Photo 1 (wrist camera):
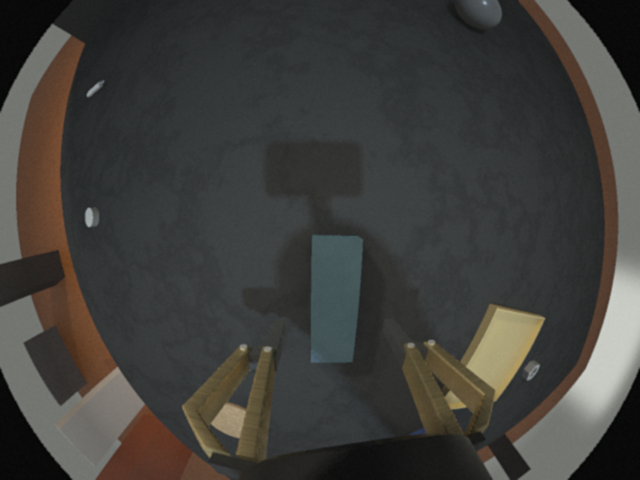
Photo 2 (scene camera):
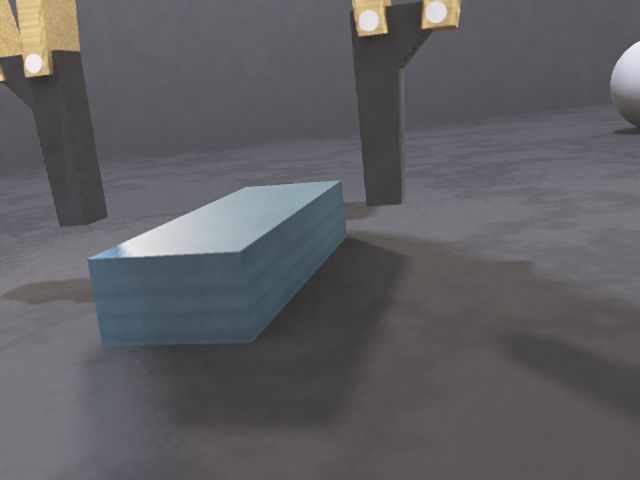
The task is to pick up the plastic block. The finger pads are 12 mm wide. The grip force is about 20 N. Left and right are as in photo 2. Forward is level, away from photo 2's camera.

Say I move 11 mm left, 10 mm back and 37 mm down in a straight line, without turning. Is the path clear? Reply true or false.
false
